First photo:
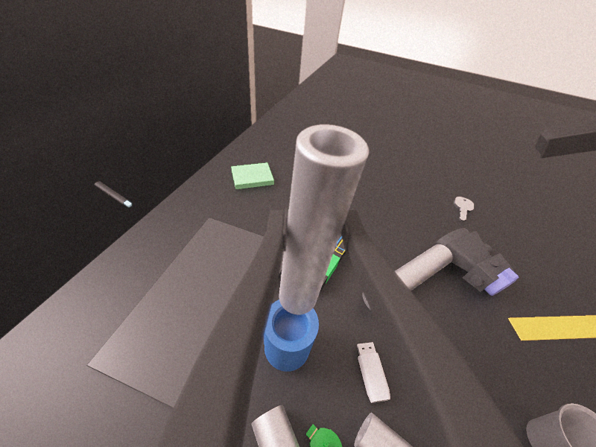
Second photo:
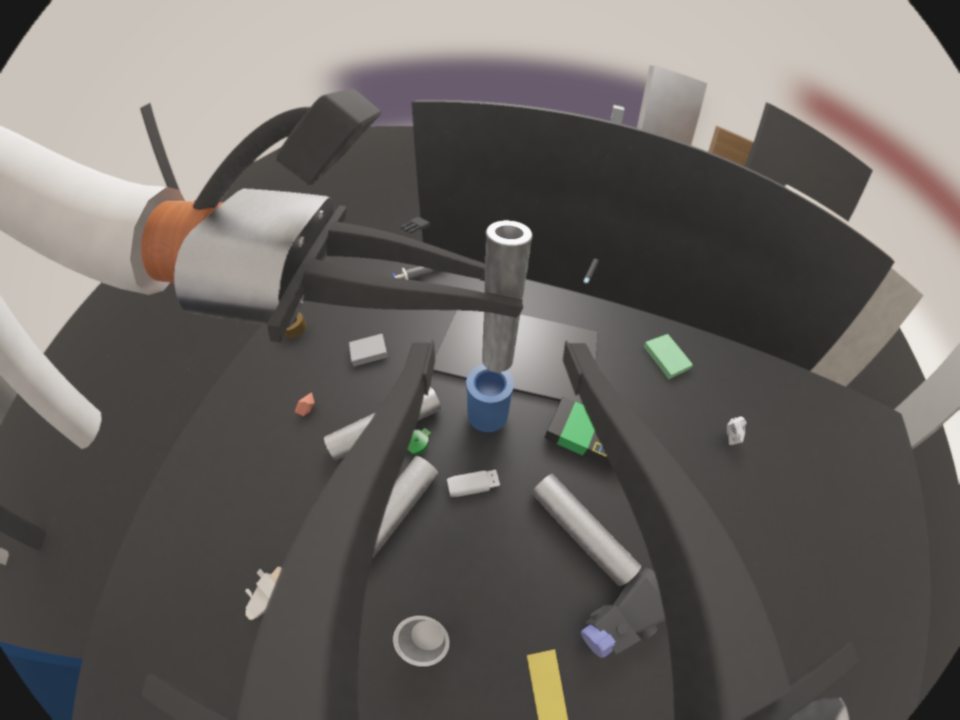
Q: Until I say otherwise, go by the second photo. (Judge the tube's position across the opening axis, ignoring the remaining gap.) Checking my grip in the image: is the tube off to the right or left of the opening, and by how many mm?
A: Right, 4.3 mm
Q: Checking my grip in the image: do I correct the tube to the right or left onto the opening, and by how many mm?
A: Left, 4.3 mm
